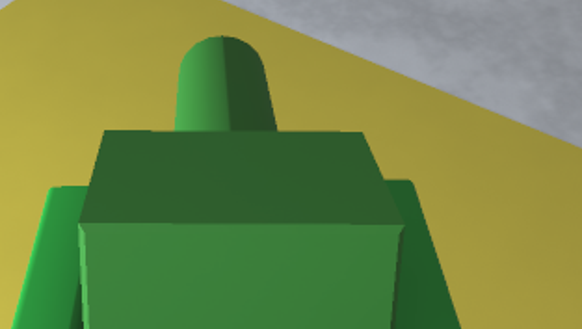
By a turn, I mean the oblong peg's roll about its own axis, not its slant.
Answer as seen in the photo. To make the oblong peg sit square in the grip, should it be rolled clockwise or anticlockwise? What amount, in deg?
Anticlockwise, 2.2 deg

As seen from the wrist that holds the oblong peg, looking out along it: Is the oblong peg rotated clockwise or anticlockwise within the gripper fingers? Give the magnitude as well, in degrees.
Clockwise, 2.2 deg

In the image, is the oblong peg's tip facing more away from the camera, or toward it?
Away
